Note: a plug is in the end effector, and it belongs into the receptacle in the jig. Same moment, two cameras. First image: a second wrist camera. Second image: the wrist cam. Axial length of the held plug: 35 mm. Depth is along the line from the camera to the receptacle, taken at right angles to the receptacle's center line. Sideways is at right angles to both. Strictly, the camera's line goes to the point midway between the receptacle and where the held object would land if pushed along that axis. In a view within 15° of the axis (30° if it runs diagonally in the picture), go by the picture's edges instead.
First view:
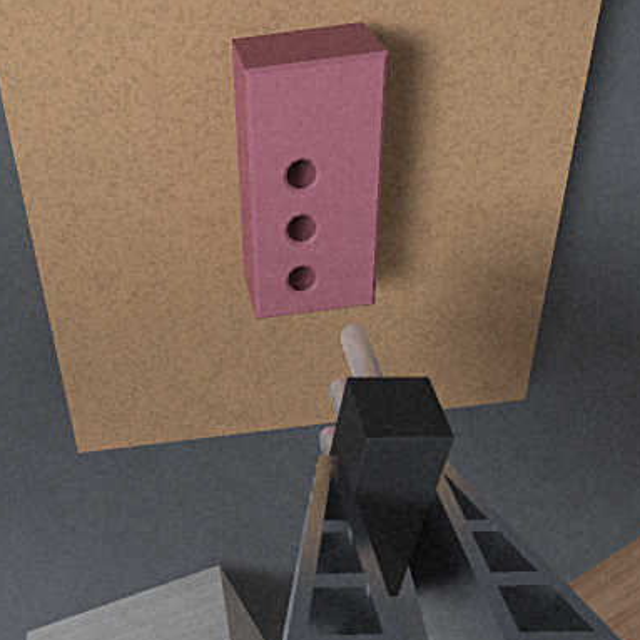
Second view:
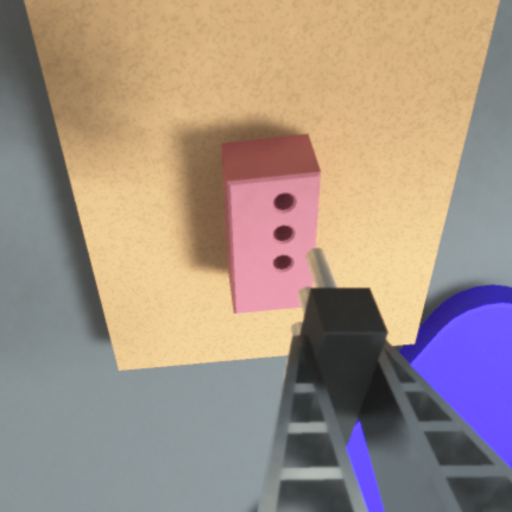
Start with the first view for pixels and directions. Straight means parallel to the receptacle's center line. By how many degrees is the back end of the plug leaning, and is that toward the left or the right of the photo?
2°, toward the left.
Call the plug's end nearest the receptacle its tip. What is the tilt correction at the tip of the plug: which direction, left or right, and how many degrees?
Left, 2°
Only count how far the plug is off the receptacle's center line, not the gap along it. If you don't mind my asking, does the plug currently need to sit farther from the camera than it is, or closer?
closer
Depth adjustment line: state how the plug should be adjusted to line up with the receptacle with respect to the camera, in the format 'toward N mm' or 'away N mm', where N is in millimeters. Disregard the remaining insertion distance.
toward 12.1 mm
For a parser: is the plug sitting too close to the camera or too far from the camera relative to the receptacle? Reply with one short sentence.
It is too far from the camera.
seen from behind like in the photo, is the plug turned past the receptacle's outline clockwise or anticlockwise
clockwise
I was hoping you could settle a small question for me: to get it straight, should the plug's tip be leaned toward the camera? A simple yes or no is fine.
No
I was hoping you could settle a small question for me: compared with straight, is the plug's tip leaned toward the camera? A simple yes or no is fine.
Yes
